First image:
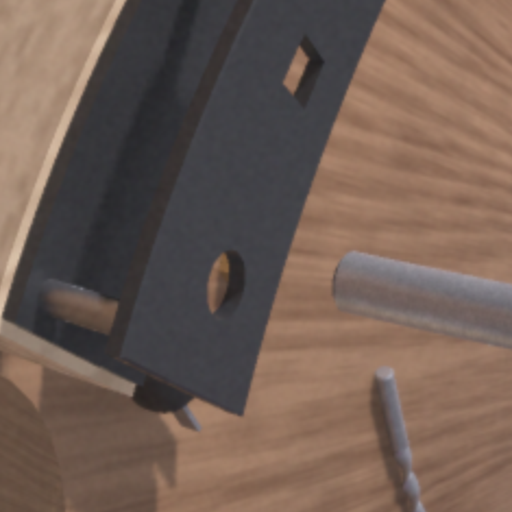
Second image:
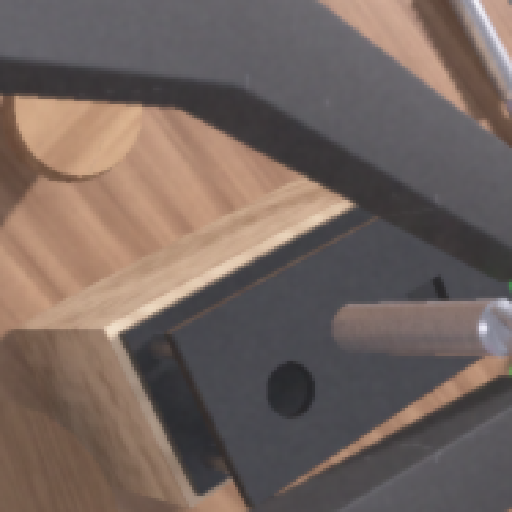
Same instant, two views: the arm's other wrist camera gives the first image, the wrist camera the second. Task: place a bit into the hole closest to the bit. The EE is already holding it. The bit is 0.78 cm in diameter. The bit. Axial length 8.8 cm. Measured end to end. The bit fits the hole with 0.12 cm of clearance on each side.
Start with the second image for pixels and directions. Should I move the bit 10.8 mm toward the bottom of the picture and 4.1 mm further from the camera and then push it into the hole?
Yes. It's already straight, so go ahead.
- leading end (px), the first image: (343, 280)
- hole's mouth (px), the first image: (226, 285)
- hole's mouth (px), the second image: (291, 390)
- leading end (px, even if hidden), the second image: (350, 328)
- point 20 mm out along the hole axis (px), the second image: (349, 394)
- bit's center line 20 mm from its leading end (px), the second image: (421, 328)
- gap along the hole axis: 26.0 mm
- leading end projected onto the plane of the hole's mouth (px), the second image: (273, 328)
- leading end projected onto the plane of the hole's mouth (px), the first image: (193, 245)

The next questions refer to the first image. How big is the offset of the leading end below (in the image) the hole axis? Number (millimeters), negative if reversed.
-4.2

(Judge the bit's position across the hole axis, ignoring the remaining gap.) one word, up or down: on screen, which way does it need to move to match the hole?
down
